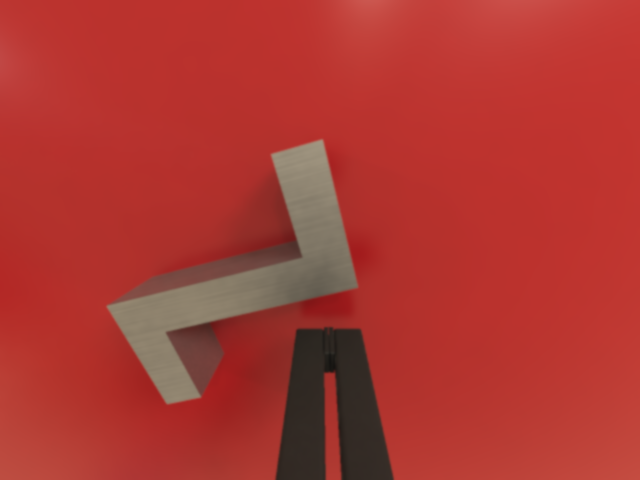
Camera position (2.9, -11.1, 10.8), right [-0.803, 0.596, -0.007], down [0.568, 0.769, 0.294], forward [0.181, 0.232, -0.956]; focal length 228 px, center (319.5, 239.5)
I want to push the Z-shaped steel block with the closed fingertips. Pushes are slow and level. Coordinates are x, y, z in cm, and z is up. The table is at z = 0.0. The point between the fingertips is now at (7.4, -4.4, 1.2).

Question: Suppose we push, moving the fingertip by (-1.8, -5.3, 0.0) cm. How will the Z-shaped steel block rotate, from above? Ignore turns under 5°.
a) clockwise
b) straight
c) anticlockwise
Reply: c

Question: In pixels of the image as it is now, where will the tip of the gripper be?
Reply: (290, 233)

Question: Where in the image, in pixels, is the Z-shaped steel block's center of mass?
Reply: (241, 281)

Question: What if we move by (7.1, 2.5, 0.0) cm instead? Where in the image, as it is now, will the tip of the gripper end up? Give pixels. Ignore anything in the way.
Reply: (255, 423)

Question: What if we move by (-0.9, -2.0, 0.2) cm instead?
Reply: (318, 302)
